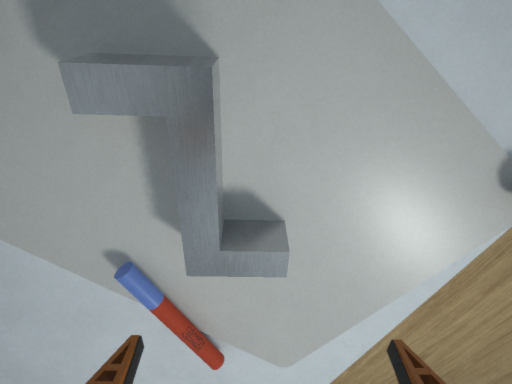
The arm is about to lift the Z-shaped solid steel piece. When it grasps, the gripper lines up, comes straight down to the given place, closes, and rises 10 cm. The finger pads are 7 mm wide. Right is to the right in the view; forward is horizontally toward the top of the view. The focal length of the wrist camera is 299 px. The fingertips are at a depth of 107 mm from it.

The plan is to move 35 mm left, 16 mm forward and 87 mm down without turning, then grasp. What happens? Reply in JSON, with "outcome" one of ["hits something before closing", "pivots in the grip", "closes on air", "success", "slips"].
{"outcome": "success"}

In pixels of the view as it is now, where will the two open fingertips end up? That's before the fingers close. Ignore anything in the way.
(122, 181) and (276, 186)
